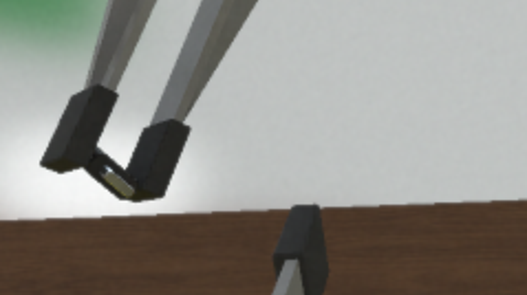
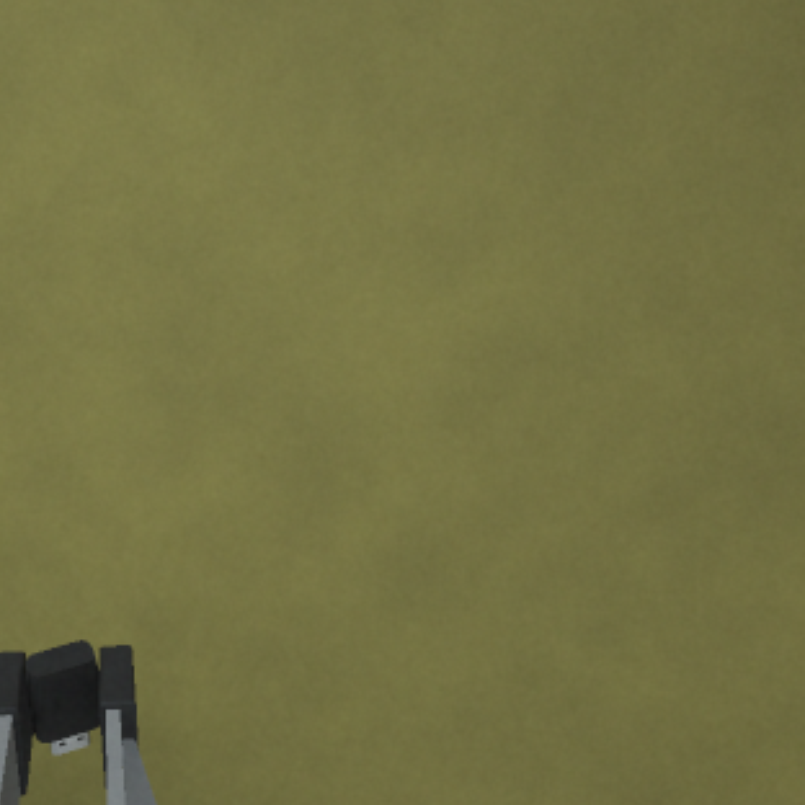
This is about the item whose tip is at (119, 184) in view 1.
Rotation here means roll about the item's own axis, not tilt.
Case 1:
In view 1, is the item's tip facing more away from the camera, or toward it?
toward

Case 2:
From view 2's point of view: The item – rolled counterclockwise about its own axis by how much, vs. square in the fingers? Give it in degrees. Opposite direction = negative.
17

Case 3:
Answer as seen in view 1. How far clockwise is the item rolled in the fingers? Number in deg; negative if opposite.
17

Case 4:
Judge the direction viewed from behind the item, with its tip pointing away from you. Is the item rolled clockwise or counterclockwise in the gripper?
counterclockwise

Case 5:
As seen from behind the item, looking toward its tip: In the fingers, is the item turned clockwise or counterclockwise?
counterclockwise
